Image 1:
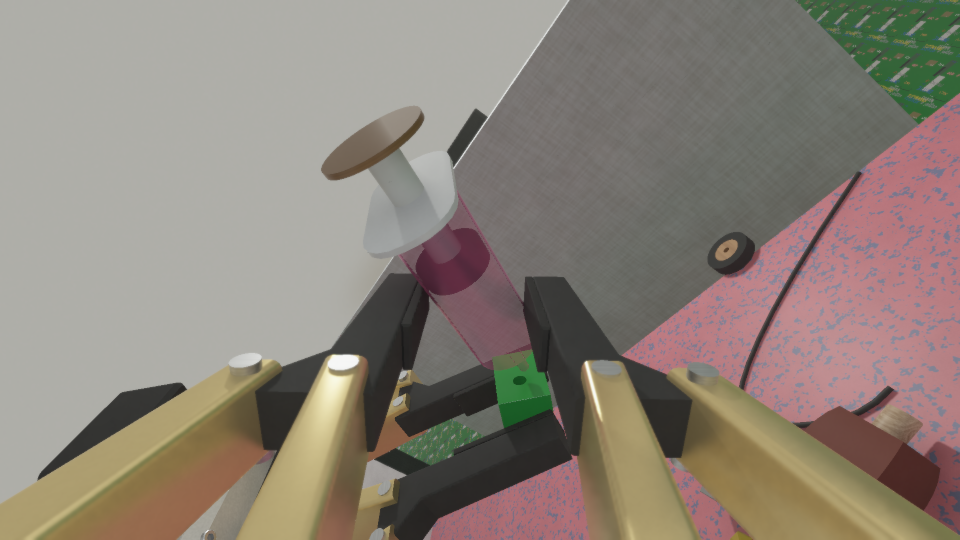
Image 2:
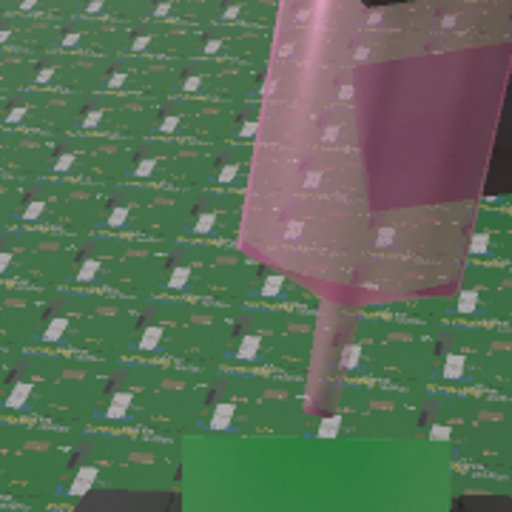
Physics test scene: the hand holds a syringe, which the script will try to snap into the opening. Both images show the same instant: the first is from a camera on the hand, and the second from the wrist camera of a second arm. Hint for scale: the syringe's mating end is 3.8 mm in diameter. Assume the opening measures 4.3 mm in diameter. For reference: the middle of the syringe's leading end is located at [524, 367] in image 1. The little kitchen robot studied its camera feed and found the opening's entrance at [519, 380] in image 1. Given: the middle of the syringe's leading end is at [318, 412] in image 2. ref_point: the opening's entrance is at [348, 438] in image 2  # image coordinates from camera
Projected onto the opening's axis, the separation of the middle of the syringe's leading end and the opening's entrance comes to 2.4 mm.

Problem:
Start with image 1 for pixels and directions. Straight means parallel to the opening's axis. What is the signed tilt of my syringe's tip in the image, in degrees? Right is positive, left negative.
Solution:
16°
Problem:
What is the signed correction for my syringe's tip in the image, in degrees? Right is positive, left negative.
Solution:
-16°
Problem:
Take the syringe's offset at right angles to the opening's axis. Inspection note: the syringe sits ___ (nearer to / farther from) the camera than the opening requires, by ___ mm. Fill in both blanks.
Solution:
Farther from, 2.7 mm
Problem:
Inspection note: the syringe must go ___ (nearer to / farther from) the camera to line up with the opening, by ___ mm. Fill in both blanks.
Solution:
Nearer to, 2.7 mm
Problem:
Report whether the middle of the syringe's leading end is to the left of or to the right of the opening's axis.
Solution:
right
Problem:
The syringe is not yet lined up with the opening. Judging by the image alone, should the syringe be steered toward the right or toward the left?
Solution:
Toward the left
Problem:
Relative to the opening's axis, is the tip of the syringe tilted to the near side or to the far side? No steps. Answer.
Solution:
far side
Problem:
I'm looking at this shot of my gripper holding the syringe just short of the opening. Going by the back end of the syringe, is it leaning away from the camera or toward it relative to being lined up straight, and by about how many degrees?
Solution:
Toward the camera, 11°
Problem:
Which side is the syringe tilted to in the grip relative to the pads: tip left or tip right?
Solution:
right
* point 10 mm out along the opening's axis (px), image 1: [514, 354]
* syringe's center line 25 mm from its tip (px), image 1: [490, 316]
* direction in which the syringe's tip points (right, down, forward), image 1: [0.44, 0.70, 0.57]
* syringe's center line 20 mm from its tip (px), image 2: [363, 195]
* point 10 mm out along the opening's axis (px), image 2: [349, 327]
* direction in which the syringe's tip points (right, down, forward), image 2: [-0.19, 0.93, 0.30]
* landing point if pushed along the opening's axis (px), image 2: [318, 438]
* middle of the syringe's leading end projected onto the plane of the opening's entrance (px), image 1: [525, 373]
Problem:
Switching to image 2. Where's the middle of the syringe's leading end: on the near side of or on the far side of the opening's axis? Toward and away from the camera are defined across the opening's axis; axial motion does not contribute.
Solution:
far side
